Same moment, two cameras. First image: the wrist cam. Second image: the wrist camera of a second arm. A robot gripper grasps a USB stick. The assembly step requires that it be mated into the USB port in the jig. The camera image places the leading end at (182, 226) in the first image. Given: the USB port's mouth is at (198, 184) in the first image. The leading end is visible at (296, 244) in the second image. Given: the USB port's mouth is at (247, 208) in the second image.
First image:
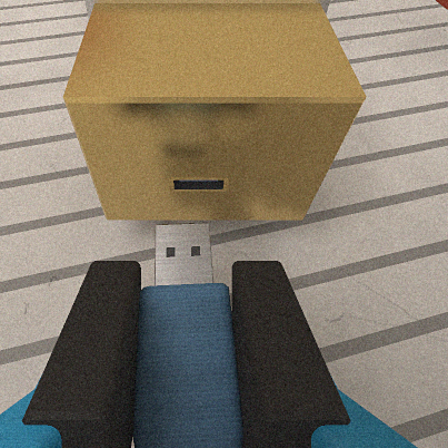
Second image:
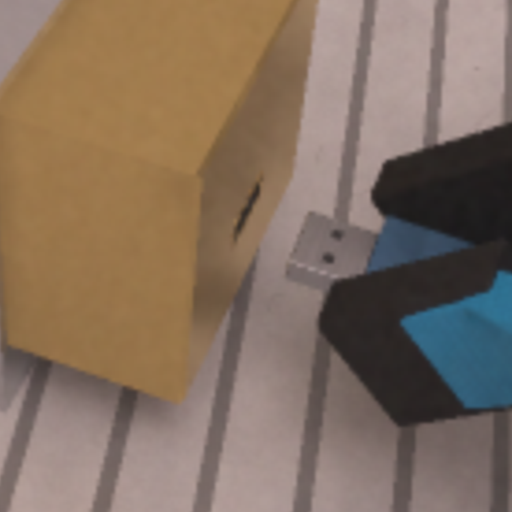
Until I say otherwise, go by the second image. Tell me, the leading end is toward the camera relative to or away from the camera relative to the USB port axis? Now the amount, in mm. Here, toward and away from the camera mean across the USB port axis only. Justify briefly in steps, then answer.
The second image: leading end at (296, 244), USB port at (247, 208)
The first image: leading end at (182, 226), USB port at (198, 184)
Let g be the gap along the axis, d the offset away from the second image's camera, and s the offset downward in the second image
s ≈ 3.1 mm
In the second image it looks 9.2 mm out along the axis: 0.98 g + 0.18 d = 9.2
In the first image it looks -4.0 mm across the axis (right is positive): 0.64 d - 0.77 s = -4.0
Solving: g = 9.9 mm, d = -2.5 mm
=> Toward, 2.5 mm

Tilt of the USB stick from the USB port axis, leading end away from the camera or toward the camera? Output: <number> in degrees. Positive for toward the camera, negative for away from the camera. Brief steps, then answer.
If it were straight, the USB stick would be seen about 82° from end-on
It's seen about 87° from end-on
Its back end leans 87 - 82 = 5° away from the camera, so its leading end points toward the camera
=> 5
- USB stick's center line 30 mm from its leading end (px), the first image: (188, 417)
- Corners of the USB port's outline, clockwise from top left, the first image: (173, 179), (224, 179), (222, 189), (174, 189)
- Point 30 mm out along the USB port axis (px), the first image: (202, 340)
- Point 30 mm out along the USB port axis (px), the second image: (424, 264)
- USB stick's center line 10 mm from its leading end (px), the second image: (355, 264)
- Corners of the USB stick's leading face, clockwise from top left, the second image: (309, 209), (304, 227), (283, 279), (288, 261)
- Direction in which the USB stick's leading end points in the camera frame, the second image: [-0.94, -0.32, 0.14]
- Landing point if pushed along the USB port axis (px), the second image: (239, 225)
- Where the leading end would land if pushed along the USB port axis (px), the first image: (182, 185)

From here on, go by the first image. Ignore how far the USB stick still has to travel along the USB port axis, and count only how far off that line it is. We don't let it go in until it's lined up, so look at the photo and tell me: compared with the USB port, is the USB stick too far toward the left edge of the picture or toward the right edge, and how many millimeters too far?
Toward the left edge, 4.0 mm
